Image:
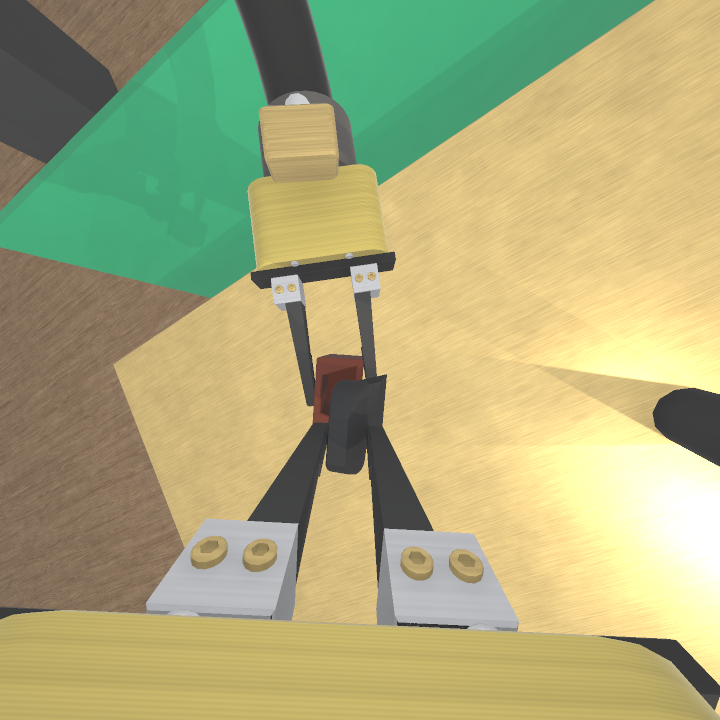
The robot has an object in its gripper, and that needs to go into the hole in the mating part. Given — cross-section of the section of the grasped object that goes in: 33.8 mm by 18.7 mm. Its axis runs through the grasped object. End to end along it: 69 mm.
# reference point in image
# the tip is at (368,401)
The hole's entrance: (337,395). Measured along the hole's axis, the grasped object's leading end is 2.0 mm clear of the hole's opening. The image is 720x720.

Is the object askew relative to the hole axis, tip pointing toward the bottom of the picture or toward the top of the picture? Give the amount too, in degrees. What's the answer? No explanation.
1° up
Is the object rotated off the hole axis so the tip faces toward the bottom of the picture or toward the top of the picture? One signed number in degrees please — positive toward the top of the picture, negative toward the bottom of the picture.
1
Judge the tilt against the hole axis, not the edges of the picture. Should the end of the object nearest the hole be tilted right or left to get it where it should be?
left
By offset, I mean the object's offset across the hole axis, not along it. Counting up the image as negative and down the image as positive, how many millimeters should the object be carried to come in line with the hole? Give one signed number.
-2.9 mm
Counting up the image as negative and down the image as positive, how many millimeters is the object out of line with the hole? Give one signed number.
+2.9 mm
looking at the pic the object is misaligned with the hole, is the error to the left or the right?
to the right
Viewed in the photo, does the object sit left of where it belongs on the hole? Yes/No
No
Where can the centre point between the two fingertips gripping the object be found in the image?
(348,428)
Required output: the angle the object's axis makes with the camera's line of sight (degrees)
15
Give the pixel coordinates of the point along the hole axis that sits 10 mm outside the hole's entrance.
(336,398)
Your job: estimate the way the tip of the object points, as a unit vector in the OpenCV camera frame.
[0.19, -0.07, 0.98]
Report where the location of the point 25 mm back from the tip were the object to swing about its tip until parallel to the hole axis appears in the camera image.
(369,410)
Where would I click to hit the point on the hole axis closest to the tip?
(337,396)
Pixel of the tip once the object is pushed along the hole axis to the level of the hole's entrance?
(368,400)
